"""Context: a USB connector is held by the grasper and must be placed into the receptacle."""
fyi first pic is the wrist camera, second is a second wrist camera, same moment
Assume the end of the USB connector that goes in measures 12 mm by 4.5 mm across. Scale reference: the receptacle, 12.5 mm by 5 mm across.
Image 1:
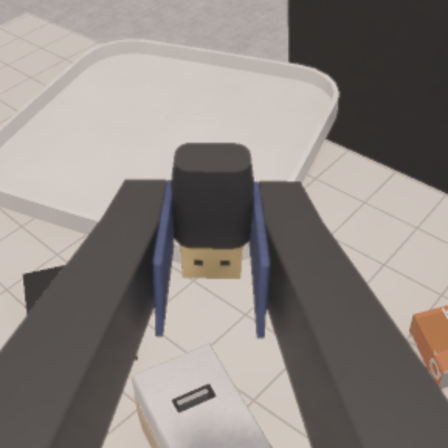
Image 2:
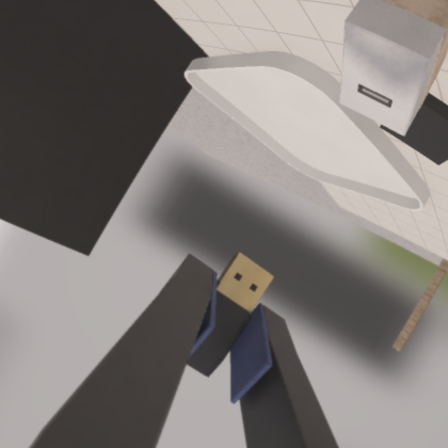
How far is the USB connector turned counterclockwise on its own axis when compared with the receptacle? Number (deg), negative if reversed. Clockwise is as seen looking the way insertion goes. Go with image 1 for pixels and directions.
-27.9

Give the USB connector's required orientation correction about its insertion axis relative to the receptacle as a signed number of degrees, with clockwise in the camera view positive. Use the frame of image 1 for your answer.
-27.9°

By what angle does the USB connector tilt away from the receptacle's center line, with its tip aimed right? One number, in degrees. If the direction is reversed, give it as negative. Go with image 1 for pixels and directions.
0.2

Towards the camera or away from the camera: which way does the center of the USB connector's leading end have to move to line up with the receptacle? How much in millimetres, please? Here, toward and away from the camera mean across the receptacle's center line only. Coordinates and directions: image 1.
away, 3.1 mm

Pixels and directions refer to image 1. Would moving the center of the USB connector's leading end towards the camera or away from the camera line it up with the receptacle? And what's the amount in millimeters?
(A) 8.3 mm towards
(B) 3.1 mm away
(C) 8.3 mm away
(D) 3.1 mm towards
B

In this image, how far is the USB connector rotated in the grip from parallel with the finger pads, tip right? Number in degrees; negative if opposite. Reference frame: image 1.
0.3

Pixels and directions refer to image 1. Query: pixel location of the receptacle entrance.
(193, 398)

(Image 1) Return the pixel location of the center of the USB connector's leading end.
(211, 270)

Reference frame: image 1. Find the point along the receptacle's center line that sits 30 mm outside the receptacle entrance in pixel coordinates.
(192, 348)

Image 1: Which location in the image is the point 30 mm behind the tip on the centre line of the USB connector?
(212, 168)

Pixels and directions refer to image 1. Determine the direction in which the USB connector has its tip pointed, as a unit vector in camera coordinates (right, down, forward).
[0.02, 0.72, 0.69]

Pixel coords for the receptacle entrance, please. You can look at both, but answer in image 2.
(374, 95)

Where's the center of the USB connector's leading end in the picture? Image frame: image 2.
(254, 264)

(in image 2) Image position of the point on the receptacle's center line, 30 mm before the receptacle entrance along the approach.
(331, 166)

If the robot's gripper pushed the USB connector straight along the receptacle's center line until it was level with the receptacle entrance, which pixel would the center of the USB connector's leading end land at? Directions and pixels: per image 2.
(369, 84)

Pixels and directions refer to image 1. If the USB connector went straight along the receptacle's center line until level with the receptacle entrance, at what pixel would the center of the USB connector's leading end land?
(208, 407)

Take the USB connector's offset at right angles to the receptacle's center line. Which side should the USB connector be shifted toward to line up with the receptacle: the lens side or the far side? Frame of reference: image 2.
the far side
